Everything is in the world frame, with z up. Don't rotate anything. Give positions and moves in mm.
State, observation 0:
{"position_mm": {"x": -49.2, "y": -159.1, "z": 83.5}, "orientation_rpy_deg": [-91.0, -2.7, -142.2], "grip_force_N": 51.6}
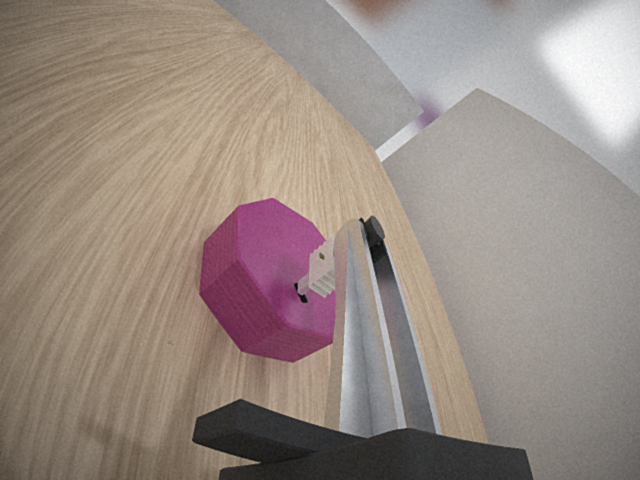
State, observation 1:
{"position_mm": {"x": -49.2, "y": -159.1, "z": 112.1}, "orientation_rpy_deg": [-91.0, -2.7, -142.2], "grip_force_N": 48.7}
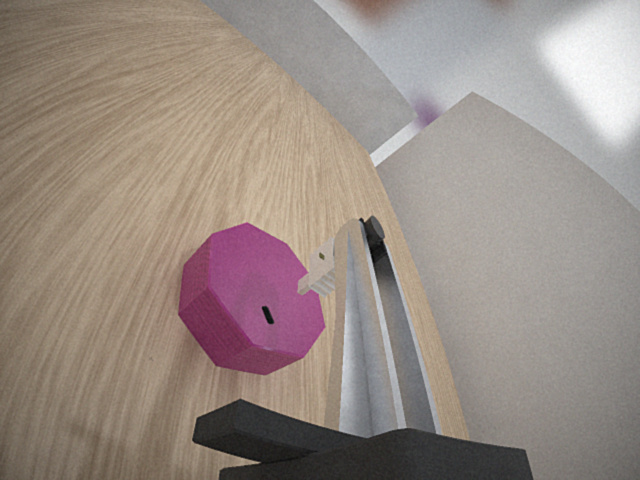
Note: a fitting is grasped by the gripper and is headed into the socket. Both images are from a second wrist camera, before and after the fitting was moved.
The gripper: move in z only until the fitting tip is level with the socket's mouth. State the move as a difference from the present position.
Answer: {"x": 0.0, "y": 0.0, "z": -29.6}
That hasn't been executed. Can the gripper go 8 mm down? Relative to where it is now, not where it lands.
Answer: {"x": 0.0, "y": 0.0, "z": -8.0}
